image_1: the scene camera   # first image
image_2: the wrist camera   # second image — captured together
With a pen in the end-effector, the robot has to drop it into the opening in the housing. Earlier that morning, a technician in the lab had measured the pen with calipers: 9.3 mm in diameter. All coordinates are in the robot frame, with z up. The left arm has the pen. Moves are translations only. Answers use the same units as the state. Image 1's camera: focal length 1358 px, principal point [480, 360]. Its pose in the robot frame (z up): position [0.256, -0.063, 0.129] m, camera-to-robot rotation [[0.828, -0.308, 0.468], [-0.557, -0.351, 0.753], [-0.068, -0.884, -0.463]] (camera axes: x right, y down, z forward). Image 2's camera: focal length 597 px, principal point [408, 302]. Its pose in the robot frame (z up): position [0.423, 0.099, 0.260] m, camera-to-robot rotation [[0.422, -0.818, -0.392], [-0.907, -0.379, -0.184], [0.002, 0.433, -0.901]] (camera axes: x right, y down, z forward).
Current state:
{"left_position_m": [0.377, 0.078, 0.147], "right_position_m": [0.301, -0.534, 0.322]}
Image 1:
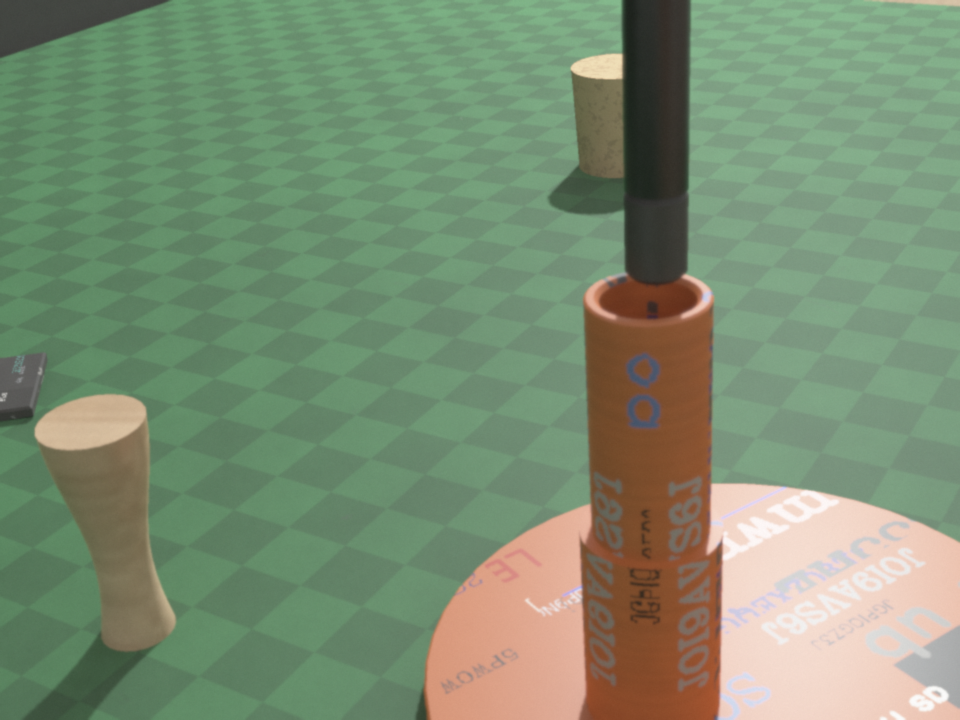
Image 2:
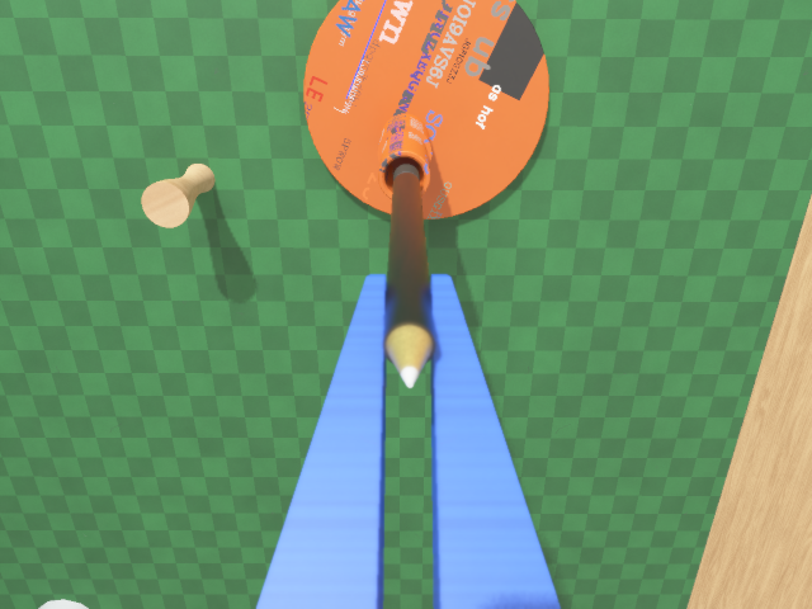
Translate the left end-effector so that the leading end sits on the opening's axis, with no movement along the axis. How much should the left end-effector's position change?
[-0.001, 0.000, 0.000]

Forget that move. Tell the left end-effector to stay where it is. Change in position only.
[0.000, 0.000, 0.000]
